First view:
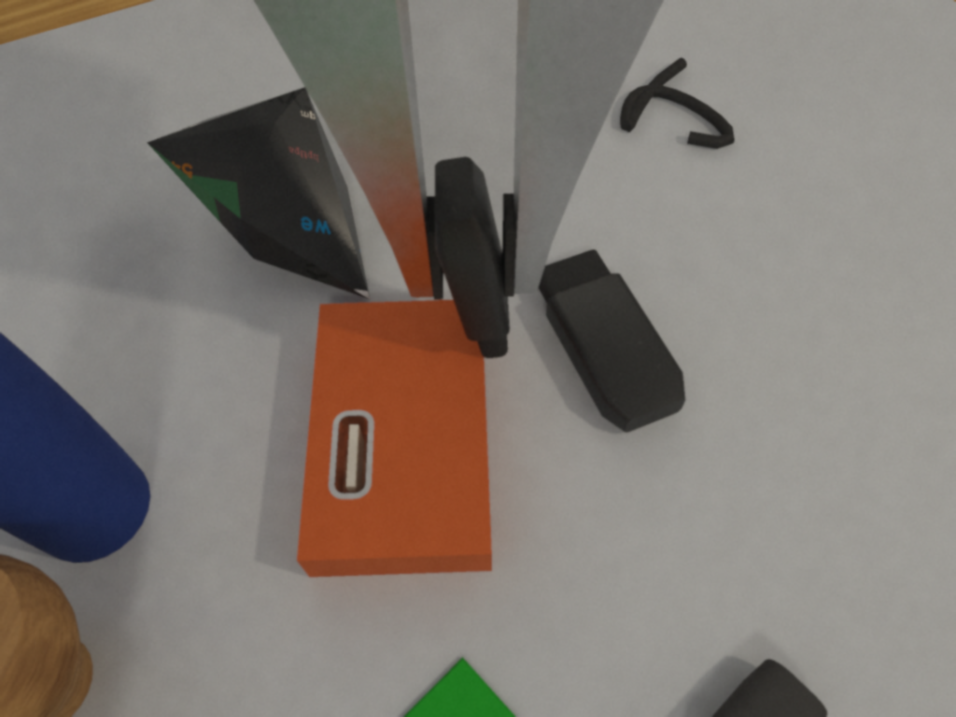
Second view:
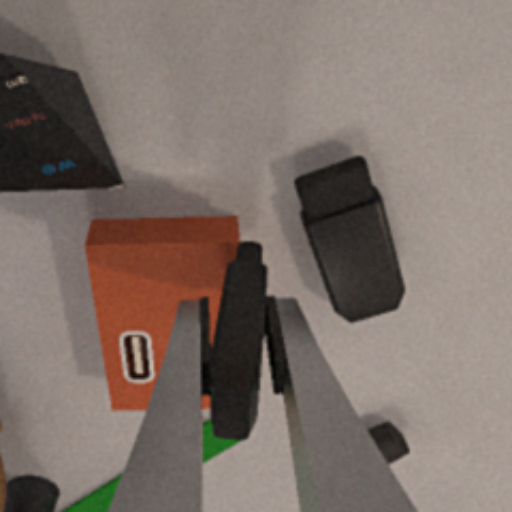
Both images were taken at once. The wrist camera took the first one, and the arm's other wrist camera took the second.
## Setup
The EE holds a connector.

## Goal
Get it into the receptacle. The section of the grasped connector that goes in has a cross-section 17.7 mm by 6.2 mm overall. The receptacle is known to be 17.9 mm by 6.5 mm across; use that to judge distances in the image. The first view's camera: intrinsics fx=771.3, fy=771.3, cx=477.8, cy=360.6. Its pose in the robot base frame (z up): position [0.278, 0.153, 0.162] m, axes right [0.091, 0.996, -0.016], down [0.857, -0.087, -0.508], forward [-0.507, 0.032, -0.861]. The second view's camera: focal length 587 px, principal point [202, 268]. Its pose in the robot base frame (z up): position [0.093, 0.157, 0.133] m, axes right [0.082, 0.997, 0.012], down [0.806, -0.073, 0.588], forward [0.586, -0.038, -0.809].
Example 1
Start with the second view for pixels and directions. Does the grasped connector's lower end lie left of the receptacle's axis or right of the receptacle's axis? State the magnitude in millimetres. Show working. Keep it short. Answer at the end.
Tip at [249, 269], receptacle at [137, 357]
Gap along the axis ≈ 0.7 mm
Pushed straight in, it lands at [249, 268]
Its miss has a component of 111.2 px right
Scale that way ≈ 3.72 px/mm
Offset = 111.2 / 3.72 = 29.9 mm
Final answer: 29.9 mm right
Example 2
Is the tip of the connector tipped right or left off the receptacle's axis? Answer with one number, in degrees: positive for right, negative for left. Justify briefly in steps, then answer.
Tip at [249, 269]
30 mm back along its center line: [238, 353]
If it were straight, that would be at [260, 353]
The difference has a component of 21.4 px left
At about 4.71 px/mm, that's 21.4 / 4.71 = 4.5 mm
Its back end leans asin(4.5 / 30) = 9° that way, so its tip points right
Final answer: +9
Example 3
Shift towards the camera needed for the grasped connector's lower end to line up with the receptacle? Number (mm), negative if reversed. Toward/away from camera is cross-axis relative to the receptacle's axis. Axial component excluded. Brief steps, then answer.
The second view: tip at [249, 269], receptacle at [137, 357]
The first view: tip at [493, 325], receptacle at [351, 453]
Let g be the gap along the axis, d the offset away from the second view's camera, and s the offset to the right in the second view
s ≈ 29.9 mm
In the second view it looks -24.5 mm out along the axis: 0.71 g + 0.7 d - 0.09 s = -24.5
In the first view it looks 15.2 mm out along the axis: 0.43 g - 0.82 d - 0.37 s = 15.2
Solving: g = 0.6 mm, d = -31.7 mm
Final answer: -31.7
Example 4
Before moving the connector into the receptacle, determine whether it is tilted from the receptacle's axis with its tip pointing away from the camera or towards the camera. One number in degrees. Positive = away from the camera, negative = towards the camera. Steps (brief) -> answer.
Tip at [249, 269]
30 mm back along its center line: [238, 353]
If it were straight, that would be at [260, 353]
The difference has a component of 1.6 px away from the camera
At about 3.43 px/mm, that's 1.6 / 3.43 = 0.5 mm
Its back end leans asin(0.5 / 30) = 1° that way, so its tip points towards the camera
Final answer: -1
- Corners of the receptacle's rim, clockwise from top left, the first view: [339, 415], [368, 414], [365, 493], [333, 494]
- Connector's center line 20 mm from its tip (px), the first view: [478, 274]
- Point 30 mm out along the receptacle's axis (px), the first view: [325, 385]
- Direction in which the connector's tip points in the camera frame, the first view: [0.17, 0.49, 0.86]
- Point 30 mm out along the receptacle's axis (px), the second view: [127, 445]
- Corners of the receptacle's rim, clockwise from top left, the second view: [122, 334], [146, 334], [150, 379], [128, 379]
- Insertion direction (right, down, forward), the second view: [-0.01, -0.59, 0.81]
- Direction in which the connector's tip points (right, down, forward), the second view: [0.14, -0.59, 0.79]
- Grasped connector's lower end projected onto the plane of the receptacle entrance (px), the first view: [493, 327]
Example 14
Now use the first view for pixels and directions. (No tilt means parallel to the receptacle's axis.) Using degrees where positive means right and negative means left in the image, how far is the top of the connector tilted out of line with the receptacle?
-9°
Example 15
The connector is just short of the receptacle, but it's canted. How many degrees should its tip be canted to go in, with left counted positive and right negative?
+9°
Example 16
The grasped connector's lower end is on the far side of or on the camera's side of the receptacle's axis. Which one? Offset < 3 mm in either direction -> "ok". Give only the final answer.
Far side
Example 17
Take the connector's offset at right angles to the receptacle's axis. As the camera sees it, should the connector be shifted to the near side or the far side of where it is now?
the near side
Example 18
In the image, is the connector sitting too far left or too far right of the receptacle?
Right
